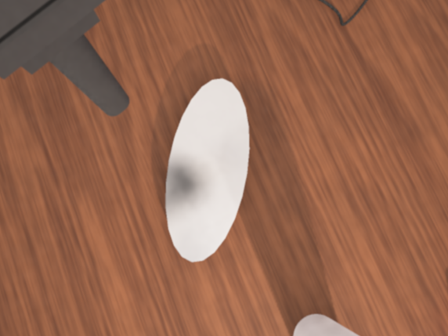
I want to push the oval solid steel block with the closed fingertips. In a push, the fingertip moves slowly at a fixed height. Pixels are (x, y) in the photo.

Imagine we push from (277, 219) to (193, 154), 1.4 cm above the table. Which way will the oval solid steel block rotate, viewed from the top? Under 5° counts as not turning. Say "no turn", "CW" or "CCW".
no turn
